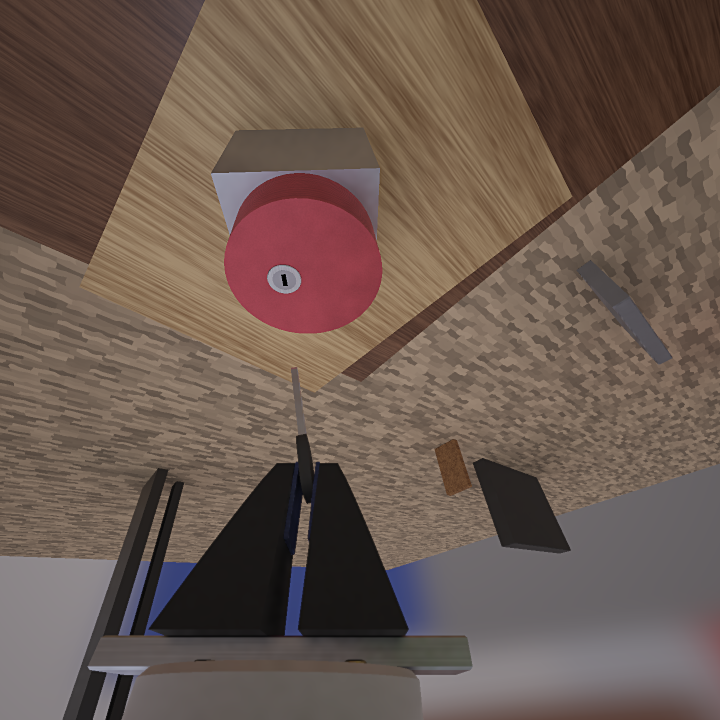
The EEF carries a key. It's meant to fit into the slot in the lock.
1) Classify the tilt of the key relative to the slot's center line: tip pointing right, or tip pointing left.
Left

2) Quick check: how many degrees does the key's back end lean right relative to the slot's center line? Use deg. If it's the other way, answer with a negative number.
8

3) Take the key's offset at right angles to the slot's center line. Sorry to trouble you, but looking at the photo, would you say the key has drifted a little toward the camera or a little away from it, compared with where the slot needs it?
toward

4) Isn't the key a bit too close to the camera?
Yes

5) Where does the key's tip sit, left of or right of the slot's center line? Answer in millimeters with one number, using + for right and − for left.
8.2

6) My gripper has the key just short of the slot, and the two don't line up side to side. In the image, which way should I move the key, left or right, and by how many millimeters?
Left, 8.2 mm

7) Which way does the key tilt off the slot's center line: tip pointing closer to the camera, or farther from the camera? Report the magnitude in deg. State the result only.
4° closer
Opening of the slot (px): (284, 280)
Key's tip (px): (294, 368)
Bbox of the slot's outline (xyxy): [280, 274, 287, 286]
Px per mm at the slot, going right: 1.7
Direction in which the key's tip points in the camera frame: [-0.22, -0.79, 0.57]
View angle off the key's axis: 55°
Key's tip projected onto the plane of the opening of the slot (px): (299, 270)
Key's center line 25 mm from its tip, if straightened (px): (292, 417)
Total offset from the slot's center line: 11.5 mm
